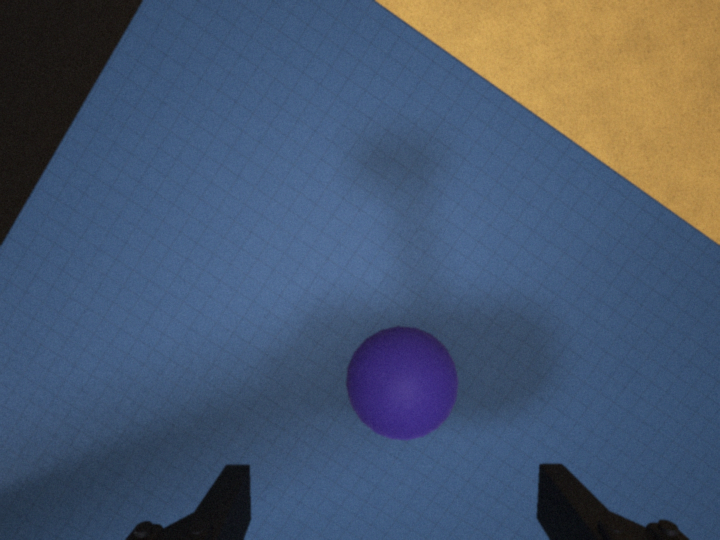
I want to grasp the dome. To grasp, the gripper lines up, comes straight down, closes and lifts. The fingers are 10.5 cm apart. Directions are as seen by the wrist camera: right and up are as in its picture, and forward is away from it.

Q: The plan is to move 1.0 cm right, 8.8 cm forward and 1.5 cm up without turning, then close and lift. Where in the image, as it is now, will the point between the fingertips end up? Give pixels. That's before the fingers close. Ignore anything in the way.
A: (399, 385)

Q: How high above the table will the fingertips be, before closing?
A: 0.8 cm

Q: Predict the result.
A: It's held firmly, and lifts cleanly.

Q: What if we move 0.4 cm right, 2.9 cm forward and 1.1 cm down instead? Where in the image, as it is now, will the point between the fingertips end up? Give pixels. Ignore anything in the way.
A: (398, 482)

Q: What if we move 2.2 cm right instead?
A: (453, 492)

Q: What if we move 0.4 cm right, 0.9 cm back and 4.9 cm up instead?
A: (407, 363)
